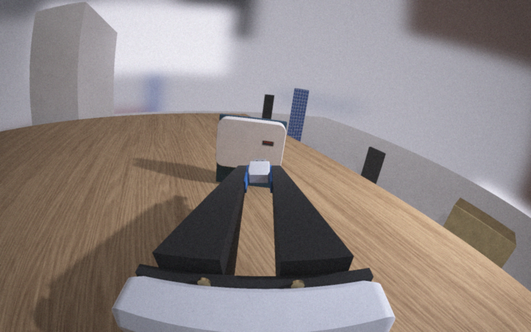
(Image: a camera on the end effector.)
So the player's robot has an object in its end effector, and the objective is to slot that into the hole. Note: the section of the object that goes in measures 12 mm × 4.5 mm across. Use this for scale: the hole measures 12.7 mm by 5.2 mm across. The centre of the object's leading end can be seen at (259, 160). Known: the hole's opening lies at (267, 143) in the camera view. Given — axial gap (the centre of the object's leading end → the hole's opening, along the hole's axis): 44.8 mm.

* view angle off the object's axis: 21°
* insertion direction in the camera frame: [0.00, -0.38, 0.92]
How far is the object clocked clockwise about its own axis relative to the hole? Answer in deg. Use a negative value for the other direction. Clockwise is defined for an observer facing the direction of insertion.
-7
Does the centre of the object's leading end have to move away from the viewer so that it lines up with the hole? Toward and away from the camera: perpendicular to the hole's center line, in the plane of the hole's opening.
no
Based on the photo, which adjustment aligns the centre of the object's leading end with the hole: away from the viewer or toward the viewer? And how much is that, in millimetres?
toward, 4.2 mm
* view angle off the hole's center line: 17°
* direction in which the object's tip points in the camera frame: [0.00, -0.38, 0.92]
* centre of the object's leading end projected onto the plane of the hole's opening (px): (260, 146)
